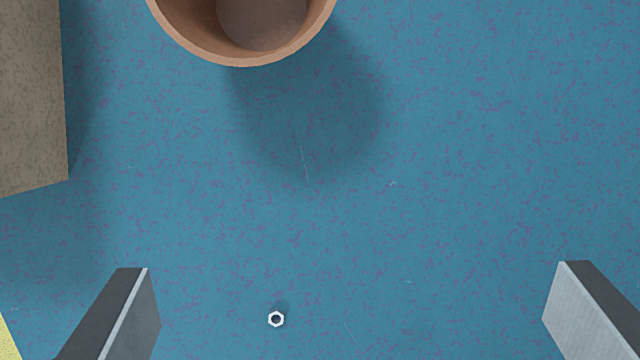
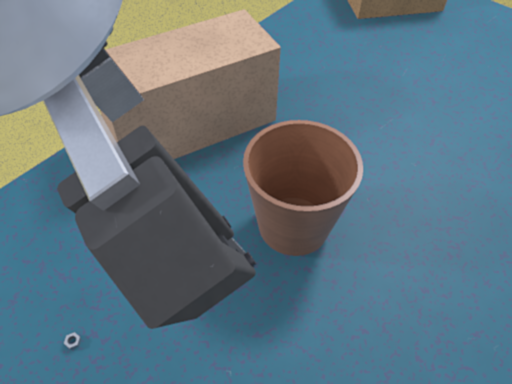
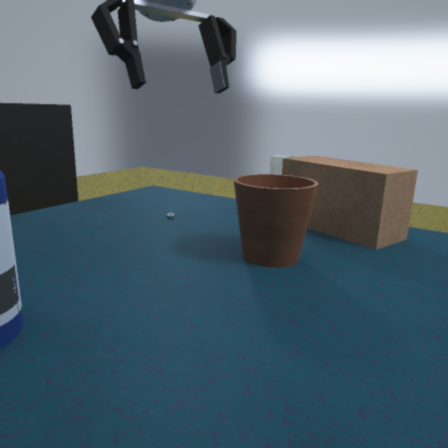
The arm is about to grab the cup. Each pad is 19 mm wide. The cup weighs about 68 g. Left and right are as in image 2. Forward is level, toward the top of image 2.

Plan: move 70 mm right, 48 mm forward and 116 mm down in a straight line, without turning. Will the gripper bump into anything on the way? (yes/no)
yes
